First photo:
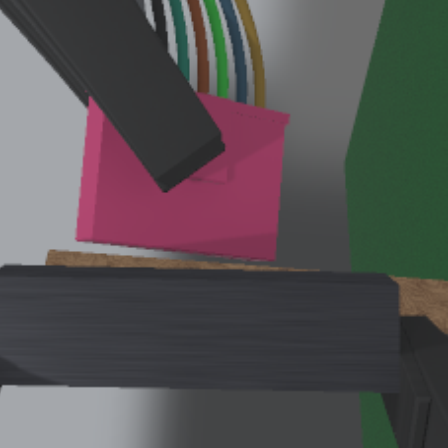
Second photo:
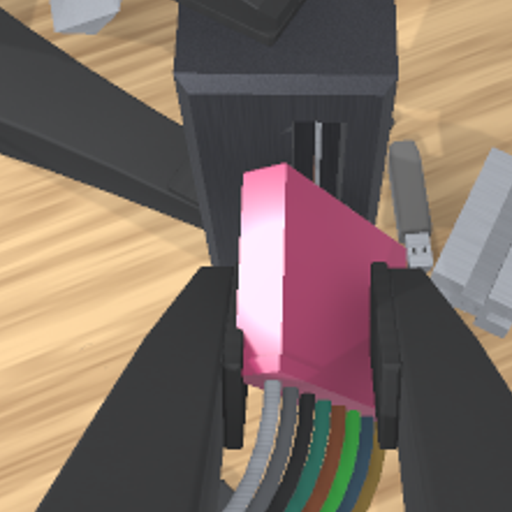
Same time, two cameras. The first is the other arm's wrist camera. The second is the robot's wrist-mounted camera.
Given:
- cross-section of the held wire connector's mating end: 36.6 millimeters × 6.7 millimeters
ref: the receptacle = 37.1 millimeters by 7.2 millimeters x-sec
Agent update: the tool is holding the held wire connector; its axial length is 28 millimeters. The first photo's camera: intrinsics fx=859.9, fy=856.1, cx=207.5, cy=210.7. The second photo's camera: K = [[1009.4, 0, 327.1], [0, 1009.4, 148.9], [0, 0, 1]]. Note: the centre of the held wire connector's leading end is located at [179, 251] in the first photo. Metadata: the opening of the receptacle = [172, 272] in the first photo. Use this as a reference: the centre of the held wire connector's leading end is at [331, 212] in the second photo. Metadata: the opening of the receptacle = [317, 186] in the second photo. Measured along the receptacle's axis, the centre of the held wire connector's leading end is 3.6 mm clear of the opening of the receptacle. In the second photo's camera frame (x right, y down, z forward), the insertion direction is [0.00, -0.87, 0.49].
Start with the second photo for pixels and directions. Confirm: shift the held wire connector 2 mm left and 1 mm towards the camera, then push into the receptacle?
No. Swing the held wire connector's tail end 3° towards the camera, pivoting on its leading end. Roll it 31° clockwise, as seen from its tail end. Then make that move, and slide it straight in.
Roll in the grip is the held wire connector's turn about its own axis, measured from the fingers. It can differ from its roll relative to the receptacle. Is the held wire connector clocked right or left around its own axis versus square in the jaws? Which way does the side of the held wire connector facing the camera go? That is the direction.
Left
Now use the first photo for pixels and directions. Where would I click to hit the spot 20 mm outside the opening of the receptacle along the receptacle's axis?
[175, 157]
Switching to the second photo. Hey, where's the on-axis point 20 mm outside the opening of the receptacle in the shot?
[317, 316]
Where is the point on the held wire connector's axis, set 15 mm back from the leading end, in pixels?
[331, 311]
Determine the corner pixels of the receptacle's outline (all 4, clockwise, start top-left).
[292, 121], [347, 122], [337, 238], [293, 238]
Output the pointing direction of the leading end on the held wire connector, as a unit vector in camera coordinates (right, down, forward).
[0.00, -0.90, 0.43]
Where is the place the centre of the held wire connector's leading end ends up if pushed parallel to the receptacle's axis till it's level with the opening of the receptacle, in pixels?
[331, 190]
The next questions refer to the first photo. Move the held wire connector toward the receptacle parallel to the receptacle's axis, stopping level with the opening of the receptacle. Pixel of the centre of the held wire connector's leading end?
[178, 272]
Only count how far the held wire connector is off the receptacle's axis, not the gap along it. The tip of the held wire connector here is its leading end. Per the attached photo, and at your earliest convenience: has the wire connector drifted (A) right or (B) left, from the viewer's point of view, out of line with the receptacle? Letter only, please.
A
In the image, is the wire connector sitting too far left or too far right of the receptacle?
Right
